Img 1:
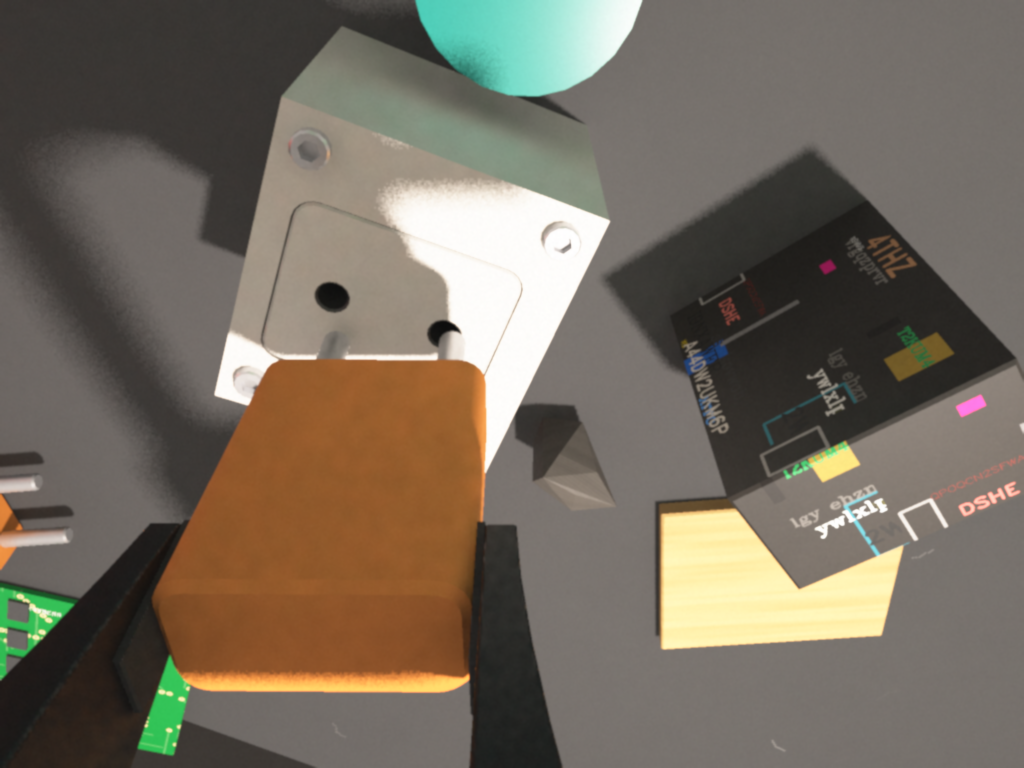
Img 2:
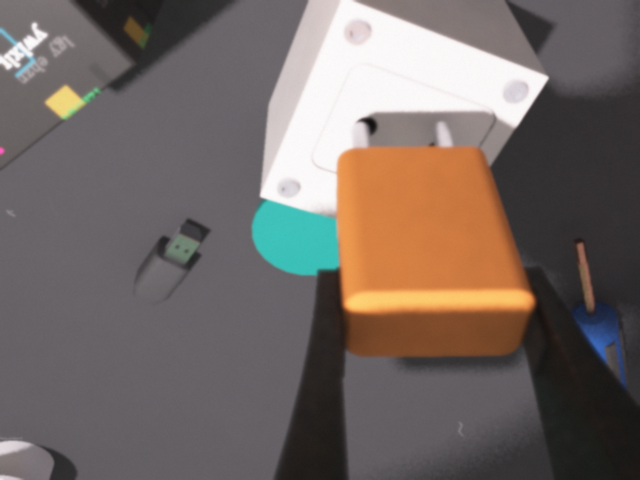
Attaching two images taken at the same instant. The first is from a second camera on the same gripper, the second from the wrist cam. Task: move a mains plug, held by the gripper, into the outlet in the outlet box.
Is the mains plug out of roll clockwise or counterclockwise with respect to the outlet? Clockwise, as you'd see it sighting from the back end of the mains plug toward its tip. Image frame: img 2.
counterclockwise
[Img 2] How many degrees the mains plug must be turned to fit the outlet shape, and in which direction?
21° clockwise
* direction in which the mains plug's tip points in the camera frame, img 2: [-0.02, -0.67, 0.74]
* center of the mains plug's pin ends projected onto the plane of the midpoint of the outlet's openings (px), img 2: (399, 125)
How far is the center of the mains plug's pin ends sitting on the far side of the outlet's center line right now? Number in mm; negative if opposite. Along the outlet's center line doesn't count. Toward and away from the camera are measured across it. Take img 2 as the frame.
-3.9
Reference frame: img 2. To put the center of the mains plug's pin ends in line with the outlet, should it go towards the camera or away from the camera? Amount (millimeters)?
away, 3.9 mm
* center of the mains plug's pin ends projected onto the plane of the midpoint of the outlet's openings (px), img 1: (396, 336)
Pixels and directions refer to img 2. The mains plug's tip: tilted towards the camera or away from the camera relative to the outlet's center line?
towards
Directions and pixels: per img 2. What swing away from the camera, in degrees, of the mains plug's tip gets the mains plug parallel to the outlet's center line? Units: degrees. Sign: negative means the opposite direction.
2
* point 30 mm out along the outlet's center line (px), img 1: (359, 429)
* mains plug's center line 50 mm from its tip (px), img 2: (428, 281)
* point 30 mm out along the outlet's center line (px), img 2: (416, 216)
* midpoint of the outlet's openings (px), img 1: (389, 316)
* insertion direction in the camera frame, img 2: [-0.01, -0.64, 0.76]
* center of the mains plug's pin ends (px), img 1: (395, 341)
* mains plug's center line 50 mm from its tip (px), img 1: (337, 562)
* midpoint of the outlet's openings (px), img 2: (402, 139)
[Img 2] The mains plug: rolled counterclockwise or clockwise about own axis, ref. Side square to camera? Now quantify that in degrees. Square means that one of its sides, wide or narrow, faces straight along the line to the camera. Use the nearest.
clockwise, 13 degrees
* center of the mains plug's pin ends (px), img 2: (400, 128)
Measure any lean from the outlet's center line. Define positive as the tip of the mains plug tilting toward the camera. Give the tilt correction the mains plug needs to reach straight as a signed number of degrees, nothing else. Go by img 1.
2
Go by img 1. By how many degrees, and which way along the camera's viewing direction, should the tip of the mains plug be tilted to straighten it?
2° toward the camera
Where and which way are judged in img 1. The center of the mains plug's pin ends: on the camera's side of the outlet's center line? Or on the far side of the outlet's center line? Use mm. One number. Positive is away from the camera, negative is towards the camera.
3.4
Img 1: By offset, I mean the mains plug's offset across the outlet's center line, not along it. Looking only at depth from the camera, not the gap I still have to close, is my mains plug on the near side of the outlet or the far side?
It's on the far side.
